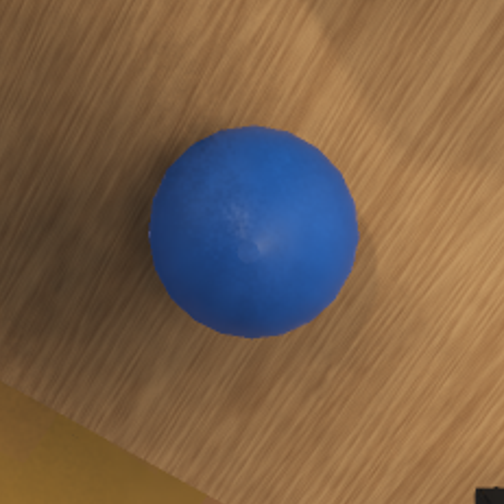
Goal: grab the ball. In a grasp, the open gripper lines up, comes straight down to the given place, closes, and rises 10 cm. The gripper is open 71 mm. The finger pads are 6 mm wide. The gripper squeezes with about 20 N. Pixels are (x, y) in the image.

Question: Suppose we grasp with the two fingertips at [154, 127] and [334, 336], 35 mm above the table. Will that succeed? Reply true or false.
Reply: true
